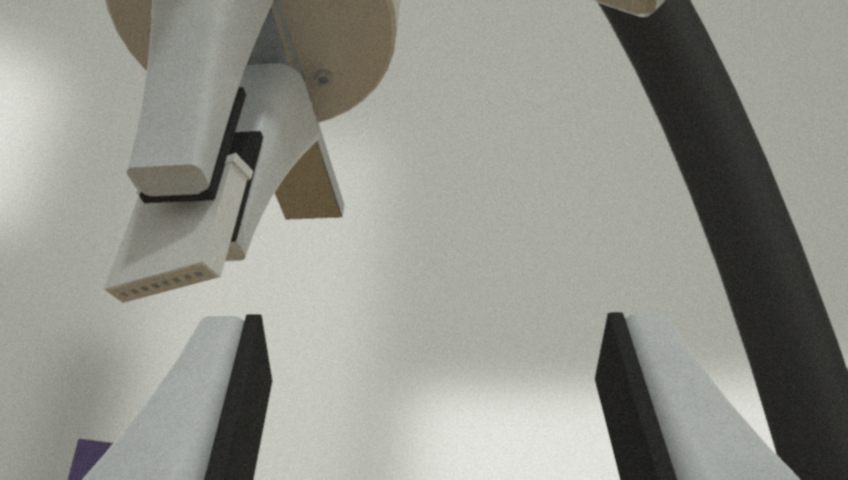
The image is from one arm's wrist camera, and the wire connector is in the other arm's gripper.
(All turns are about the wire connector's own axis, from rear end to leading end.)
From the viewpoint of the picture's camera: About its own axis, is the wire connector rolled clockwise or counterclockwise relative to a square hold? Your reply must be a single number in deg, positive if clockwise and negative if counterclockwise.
-19
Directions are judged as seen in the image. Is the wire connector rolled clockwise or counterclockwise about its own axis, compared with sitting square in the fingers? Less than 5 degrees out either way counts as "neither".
Counterclockwise
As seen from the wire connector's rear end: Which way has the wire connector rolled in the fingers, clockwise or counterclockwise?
Clockwise
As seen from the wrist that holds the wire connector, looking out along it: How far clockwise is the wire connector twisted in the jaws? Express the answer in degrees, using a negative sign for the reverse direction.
19
